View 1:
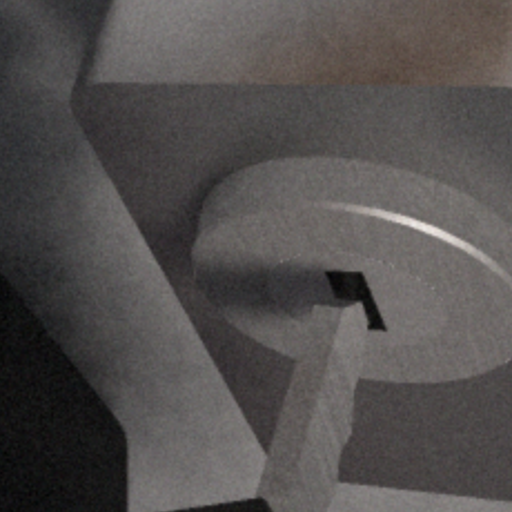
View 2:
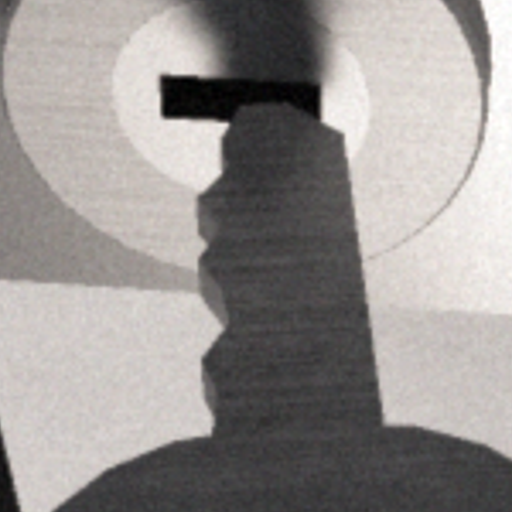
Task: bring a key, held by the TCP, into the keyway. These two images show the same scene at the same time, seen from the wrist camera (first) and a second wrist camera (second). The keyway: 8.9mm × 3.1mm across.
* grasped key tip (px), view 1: (350, 310)
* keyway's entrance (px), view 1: (356, 300)
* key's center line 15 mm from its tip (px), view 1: (300, 483)
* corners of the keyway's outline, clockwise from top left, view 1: (323, 269), (362, 271), (388, 330), (350, 328)
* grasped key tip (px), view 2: (264, 122)
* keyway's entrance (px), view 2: (241, 100)
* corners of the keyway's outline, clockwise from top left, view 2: (158, 72), (322, 83), (322, 128), (160, 117)
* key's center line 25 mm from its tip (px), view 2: (294, 441)
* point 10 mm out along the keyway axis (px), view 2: (217, 221)
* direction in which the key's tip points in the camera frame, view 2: [-0.09, -0.56, 0.83]
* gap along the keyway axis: 1.6 mm
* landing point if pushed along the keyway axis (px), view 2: (267, 103)
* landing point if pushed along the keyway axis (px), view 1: (352, 291)
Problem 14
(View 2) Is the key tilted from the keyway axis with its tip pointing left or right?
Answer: left
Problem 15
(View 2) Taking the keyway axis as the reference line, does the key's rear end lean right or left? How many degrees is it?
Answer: right, 8.9°
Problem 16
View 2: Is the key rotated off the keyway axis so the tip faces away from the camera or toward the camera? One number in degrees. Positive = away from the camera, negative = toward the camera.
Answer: 5.1
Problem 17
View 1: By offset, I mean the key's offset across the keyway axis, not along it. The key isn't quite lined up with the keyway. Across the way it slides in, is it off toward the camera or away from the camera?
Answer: toward
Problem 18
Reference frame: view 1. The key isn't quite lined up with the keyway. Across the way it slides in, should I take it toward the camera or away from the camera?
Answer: away
